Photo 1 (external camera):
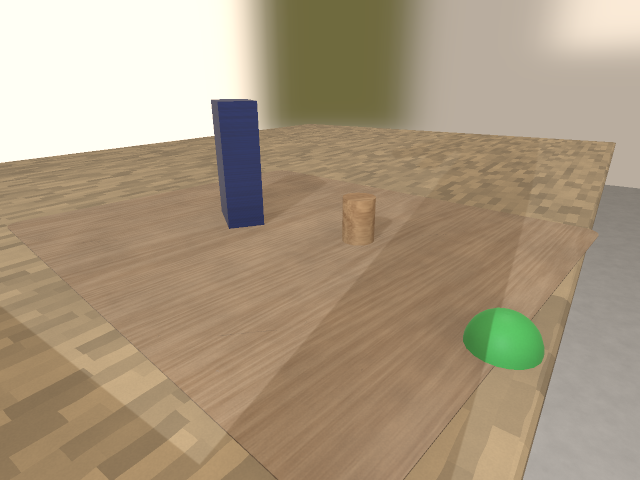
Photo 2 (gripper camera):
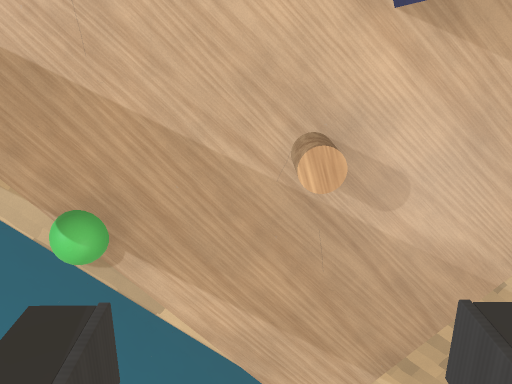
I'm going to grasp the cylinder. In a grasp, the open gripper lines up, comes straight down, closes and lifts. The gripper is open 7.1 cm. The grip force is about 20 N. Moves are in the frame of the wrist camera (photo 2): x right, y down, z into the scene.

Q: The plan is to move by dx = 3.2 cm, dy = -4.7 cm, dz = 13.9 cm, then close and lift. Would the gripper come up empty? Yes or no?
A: No
